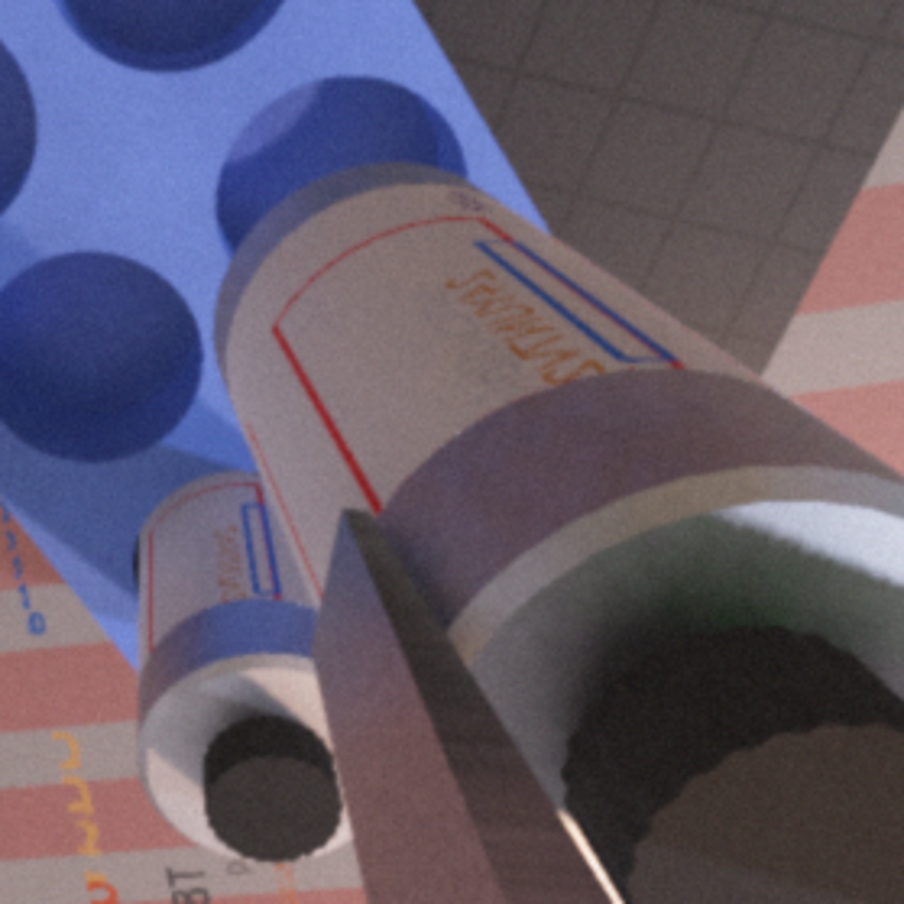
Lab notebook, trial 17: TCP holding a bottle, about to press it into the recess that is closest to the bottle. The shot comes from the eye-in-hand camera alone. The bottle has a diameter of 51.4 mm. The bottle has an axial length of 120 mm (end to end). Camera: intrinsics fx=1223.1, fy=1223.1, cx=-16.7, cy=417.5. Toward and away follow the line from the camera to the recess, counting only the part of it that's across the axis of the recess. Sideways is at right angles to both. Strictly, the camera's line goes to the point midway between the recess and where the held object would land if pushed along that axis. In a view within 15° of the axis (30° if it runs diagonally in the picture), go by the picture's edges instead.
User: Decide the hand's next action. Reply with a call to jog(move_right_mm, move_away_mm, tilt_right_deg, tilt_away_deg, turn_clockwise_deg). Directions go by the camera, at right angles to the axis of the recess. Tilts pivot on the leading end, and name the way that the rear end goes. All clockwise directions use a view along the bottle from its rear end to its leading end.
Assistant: jog(5.2, 4.0, -5, -3, 0)
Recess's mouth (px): [339, 201]
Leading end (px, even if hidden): [369, 316]
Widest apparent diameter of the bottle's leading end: 303 px
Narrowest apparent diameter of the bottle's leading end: 263 px
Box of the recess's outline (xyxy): [215, 75, 467, 317]
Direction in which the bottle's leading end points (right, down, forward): [0.02, -0.41, 0.91]
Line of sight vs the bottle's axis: 25°
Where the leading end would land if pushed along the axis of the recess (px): [310, 198]
